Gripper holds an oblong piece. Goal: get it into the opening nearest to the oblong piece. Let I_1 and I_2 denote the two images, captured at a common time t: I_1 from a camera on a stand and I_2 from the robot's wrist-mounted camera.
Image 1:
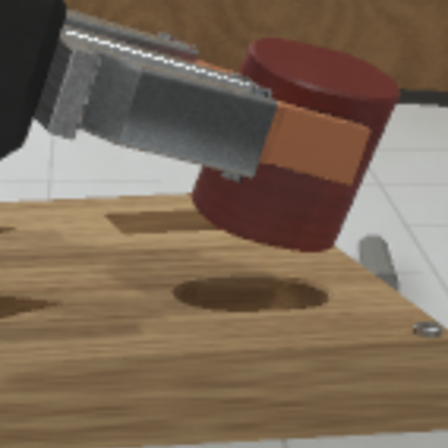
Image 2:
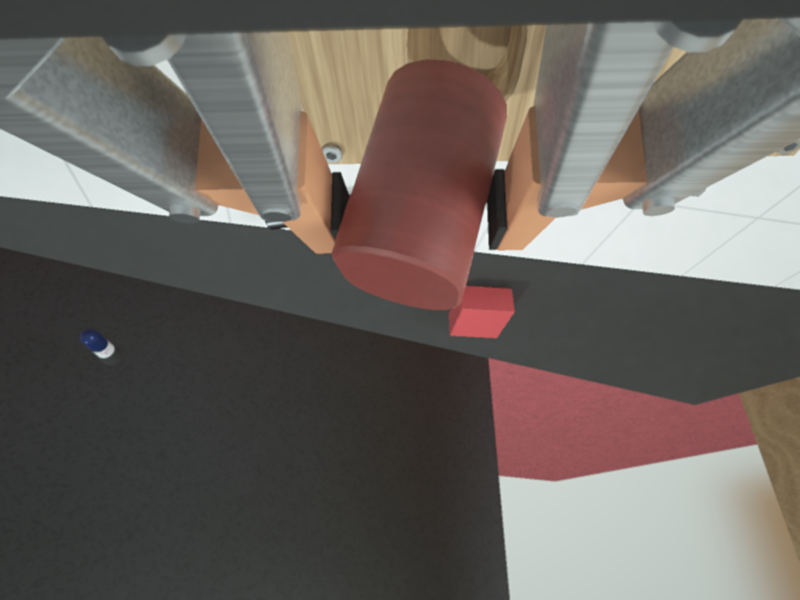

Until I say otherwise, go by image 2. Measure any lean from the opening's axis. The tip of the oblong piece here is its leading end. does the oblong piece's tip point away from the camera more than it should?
no
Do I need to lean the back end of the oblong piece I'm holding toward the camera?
Yes.
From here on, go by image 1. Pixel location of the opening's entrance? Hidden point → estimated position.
(252, 293)
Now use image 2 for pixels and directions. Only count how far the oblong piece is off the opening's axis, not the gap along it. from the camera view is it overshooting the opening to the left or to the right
to the left
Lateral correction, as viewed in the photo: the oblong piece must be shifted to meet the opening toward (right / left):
Right
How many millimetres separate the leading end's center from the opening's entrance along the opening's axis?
19.5 mm
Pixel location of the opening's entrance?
(462, 60)
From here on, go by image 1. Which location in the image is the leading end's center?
(262, 220)
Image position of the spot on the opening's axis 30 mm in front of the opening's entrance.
(254, 172)
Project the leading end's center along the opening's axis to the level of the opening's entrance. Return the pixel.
(260, 298)
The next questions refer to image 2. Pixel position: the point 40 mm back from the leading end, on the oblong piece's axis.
(399, 278)
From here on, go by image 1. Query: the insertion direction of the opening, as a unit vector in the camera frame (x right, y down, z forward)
[0.03, 0.98, 0.20]
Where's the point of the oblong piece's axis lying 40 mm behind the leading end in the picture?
(323, 72)
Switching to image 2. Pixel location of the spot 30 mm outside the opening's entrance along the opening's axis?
(470, 146)
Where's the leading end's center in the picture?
(446, 116)
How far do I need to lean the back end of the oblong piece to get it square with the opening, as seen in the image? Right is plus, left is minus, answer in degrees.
17°
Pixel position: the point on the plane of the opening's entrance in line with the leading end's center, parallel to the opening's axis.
(443, 62)
